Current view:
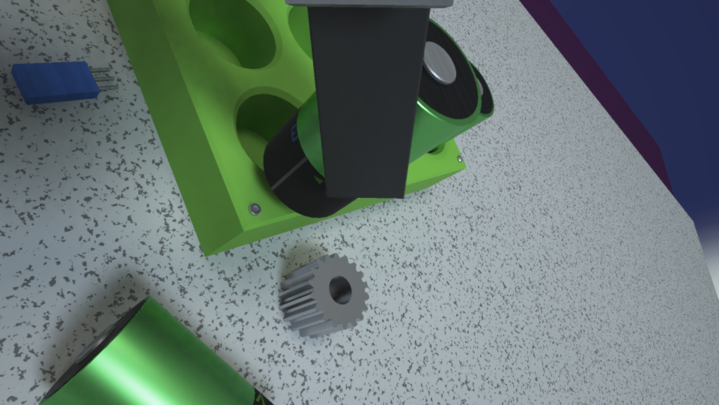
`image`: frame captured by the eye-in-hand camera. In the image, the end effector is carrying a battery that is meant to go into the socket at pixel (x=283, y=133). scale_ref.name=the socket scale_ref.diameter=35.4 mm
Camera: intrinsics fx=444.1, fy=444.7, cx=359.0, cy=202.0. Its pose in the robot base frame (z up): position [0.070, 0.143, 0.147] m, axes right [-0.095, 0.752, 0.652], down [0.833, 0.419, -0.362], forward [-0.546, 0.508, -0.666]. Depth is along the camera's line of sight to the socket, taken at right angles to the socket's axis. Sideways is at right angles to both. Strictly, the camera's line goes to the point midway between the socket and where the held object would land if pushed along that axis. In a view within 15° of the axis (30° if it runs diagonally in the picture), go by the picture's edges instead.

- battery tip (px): [307, 172]
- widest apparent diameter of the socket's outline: 99 px
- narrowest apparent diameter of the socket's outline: 68 px
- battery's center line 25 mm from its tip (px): [350, 137]
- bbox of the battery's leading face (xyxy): [262, 129, 347, 218]
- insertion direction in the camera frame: [-0.65, 0.36, 0.67]
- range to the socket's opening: 16.6 cm
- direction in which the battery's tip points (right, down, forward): [-0.59, 0.38, 0.72]
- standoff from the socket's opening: 9.2 mm
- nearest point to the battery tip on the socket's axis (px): [297, 121]
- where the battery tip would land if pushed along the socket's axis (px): [292, 183]
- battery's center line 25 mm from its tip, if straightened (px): [355, 138]
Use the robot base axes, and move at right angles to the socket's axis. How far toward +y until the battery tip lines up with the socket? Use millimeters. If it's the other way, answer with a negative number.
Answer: -7.9
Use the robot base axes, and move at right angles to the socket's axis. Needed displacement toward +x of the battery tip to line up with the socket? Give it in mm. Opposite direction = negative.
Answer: -18.0
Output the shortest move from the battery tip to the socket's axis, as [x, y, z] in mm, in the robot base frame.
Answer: [-18.0, -7.9, 0.0]
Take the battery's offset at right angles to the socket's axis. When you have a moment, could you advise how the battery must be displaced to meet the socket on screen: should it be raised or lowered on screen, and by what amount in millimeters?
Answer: Raised, 15.7 mm
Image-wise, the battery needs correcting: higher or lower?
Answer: Higher
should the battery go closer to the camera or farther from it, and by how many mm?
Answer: farther from the camera, 11.8 mm
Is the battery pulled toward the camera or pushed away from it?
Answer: pulled
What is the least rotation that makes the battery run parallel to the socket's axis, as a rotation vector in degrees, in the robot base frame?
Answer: [-5, -1, 0]
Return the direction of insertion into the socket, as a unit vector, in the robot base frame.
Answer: [0.00, 0.00, -1.00]
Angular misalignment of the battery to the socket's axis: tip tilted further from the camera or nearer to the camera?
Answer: further
